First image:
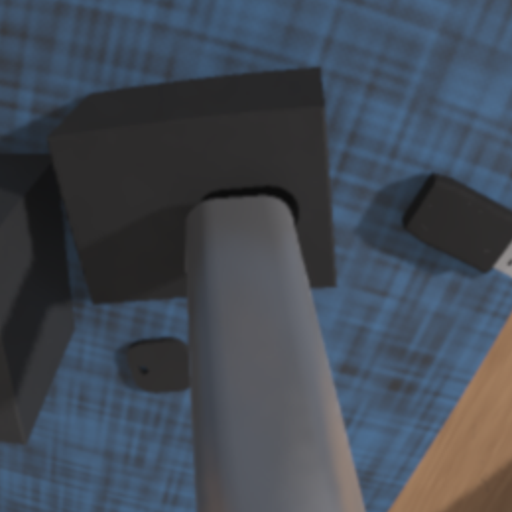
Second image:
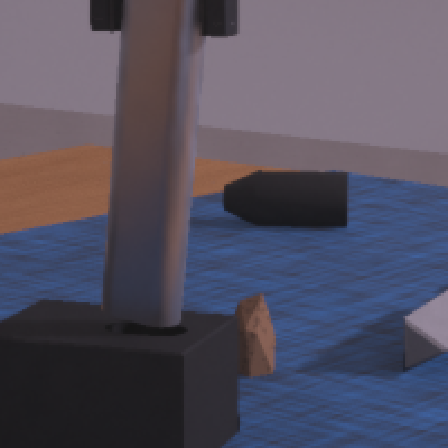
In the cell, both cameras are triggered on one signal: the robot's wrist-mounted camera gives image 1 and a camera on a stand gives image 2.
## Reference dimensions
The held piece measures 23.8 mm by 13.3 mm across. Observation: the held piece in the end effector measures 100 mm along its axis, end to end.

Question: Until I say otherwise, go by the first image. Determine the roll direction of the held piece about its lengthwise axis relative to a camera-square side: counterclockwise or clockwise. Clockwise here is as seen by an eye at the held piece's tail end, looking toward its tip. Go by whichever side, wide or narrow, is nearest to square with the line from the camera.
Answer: Clockwise
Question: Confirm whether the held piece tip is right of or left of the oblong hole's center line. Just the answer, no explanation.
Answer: Left
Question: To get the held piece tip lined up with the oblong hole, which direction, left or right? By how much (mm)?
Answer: Right, 2 mm
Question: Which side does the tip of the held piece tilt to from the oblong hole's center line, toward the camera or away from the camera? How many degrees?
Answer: Toward, 4°
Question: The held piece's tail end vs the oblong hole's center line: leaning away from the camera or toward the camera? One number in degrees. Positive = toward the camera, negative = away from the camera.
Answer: -4
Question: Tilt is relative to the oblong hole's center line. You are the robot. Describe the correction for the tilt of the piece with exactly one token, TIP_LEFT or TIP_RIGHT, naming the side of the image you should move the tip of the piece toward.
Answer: TIP_RIGHT
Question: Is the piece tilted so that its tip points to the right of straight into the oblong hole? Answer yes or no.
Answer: no
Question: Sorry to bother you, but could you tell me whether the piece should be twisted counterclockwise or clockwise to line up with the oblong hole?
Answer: Counterclockwise
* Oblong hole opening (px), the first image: (247, 214)
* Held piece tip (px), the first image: (238, 223)
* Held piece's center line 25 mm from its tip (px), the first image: (248, 292)
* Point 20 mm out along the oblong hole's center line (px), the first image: (240, 258)
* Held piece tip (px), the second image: (140, 313)
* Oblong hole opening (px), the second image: (146, 328)
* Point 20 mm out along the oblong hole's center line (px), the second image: (145, 259)
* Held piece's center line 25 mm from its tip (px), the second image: (147, 231)
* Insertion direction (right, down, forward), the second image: [-0.02, 0.97, 0.25]
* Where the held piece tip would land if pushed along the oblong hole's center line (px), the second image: (141, 328)
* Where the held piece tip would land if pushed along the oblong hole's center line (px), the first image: (240, 214)
